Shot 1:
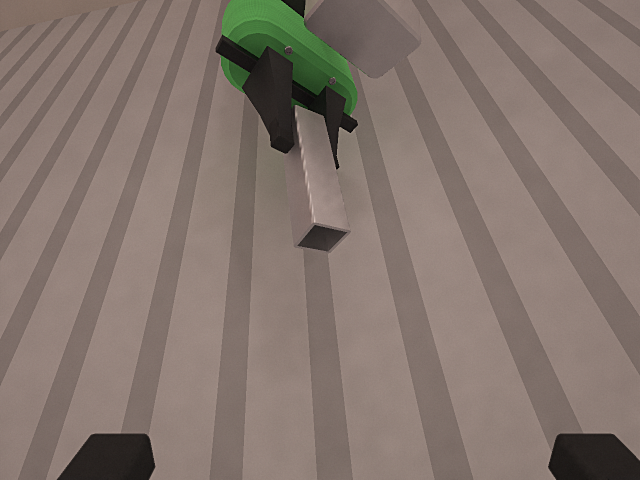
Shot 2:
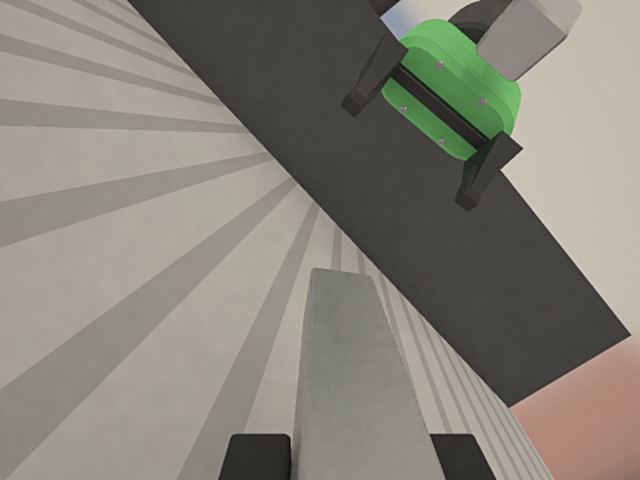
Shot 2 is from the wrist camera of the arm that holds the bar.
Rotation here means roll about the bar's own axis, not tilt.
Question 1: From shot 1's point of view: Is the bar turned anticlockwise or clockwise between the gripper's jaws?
Anticlockwise
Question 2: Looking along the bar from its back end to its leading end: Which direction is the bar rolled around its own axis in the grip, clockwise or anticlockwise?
Clockwise
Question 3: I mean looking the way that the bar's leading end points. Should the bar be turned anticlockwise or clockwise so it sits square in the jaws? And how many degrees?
Anticlockwise, 9°
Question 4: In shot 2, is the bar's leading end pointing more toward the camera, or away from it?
Away
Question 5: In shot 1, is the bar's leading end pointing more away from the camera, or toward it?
Toward
